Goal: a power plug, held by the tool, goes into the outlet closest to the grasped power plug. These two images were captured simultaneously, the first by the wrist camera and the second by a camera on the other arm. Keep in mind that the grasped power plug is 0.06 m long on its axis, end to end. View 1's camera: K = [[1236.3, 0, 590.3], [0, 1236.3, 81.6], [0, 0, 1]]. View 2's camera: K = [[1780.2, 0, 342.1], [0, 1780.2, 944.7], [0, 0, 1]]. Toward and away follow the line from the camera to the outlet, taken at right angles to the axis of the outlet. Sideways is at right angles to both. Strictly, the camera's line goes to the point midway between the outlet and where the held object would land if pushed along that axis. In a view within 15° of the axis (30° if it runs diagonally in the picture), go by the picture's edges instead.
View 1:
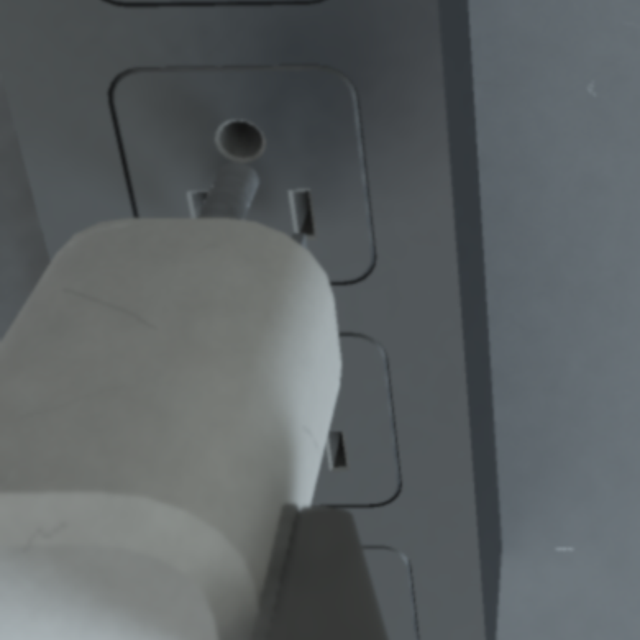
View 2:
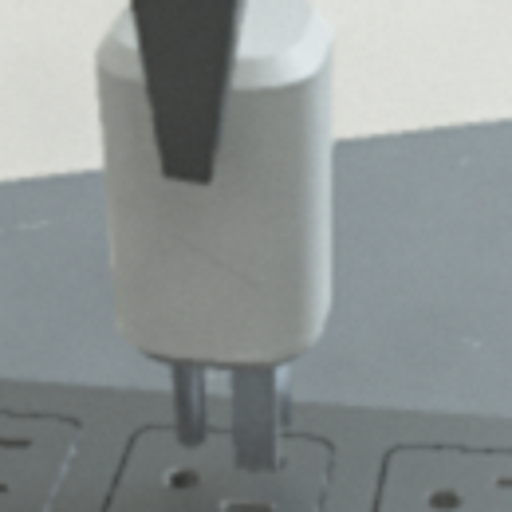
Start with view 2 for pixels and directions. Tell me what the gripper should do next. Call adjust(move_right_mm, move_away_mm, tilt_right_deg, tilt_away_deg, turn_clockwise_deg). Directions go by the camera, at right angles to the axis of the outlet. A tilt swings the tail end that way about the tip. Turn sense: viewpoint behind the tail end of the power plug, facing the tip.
adjust(-1.6, -0.7, 0, 0, -1)
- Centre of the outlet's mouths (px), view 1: (247, 181)
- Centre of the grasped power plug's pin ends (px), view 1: (245, 218)
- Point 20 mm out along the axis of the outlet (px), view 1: (204, 279)
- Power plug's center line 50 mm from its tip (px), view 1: (107, 550)
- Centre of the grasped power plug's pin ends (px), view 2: (229, 443)
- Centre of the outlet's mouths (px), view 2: (221, 480)
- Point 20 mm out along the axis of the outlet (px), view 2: (216, 359)
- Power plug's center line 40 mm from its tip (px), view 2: (220, 178)
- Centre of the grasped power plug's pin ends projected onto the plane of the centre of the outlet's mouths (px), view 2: (231, 478)
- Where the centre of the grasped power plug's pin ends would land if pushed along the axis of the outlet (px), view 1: (256, 191)
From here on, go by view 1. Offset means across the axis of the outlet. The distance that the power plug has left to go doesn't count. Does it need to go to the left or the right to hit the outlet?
left
